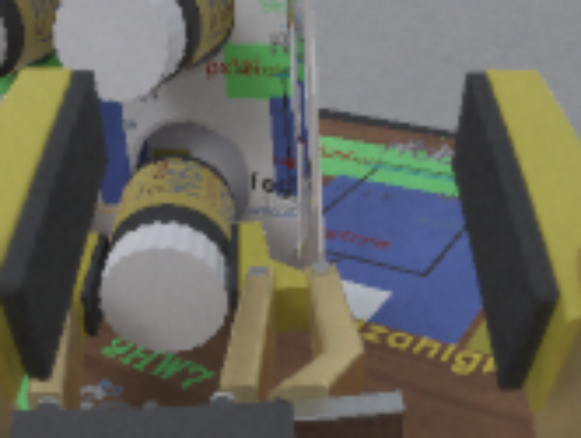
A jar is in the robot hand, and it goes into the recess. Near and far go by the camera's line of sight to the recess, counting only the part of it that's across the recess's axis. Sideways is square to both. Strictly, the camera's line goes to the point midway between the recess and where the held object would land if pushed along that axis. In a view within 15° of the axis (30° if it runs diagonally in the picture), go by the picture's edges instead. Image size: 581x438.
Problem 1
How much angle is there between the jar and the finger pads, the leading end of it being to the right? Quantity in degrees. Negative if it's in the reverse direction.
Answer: 0
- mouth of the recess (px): (190, 182)
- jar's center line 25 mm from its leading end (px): (172, 242)
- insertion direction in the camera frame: [0.39, -0.35, 0.85]
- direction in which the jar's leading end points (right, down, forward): [0.07, -0.38, 0.92]
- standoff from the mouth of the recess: 8.3 mm
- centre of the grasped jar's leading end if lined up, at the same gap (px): (180, 192)
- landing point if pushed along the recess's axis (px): (187, 190)
